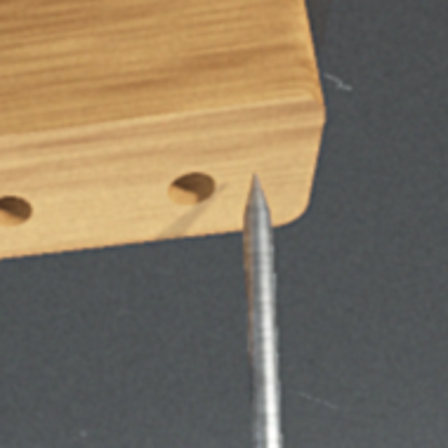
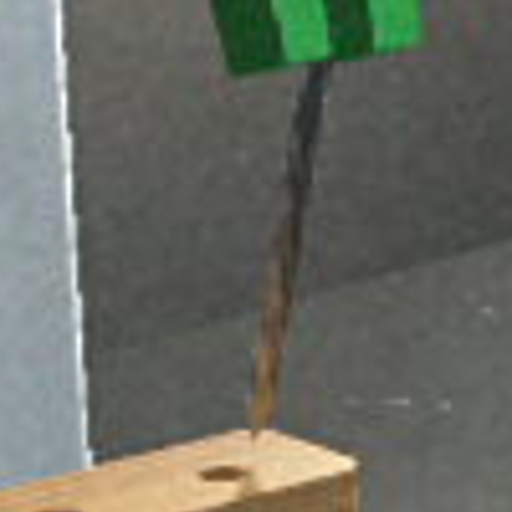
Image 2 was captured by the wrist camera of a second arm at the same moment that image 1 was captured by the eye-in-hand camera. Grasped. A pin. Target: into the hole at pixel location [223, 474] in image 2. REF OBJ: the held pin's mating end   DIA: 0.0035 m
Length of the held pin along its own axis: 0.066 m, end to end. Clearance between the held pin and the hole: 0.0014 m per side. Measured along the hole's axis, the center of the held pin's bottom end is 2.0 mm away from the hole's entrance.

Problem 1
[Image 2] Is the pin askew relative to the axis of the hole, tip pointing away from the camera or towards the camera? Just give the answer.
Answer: away
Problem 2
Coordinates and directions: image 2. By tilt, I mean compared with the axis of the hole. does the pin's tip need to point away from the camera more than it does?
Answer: no
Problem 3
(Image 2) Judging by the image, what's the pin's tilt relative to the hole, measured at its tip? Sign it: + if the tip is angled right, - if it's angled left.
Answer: -9.9°
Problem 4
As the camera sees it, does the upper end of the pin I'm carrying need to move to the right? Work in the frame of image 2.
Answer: No
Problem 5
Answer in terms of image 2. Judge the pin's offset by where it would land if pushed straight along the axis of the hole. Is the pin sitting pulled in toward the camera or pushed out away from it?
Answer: Pushed out away from the camera, 7.4 mm.
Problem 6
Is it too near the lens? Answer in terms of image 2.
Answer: No
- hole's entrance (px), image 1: (191, 189)
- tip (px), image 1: (255, 174)
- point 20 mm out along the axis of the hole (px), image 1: (207, 319)
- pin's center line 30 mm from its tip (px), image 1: (265, 414)
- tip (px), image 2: (253, 439)
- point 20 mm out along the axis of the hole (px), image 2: (215, 315)
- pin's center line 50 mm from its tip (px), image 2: (314, 82)
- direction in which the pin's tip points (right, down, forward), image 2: [-0.12, 0.81, 0.57]
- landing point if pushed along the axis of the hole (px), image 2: (254, 454)
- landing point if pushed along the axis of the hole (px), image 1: (253, 161)
